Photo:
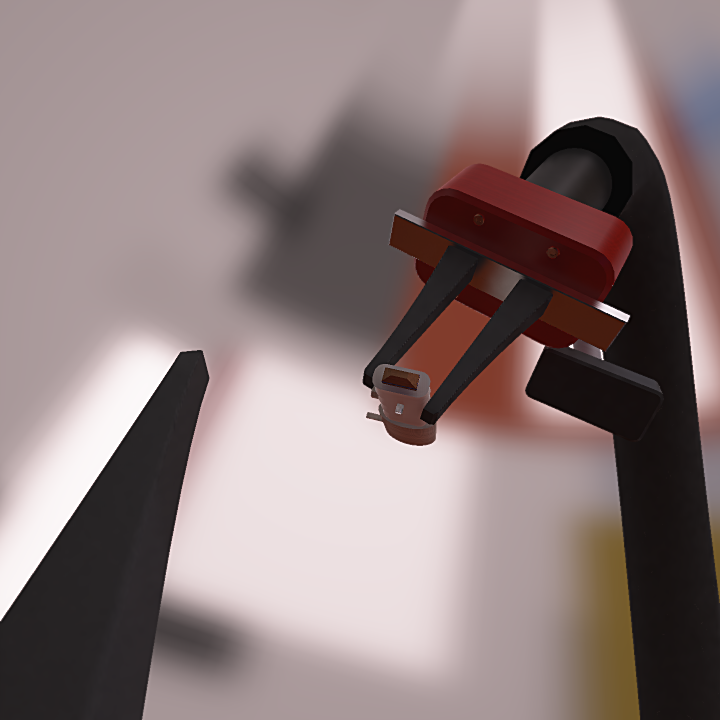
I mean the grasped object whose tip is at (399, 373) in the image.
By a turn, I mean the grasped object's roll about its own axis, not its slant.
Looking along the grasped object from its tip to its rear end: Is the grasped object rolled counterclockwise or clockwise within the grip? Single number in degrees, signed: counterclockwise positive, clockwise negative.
+18
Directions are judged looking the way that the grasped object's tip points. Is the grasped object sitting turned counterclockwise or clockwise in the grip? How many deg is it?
clockwise, 18°
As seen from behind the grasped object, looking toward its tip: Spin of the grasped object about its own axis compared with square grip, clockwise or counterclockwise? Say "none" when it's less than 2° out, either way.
clockwise
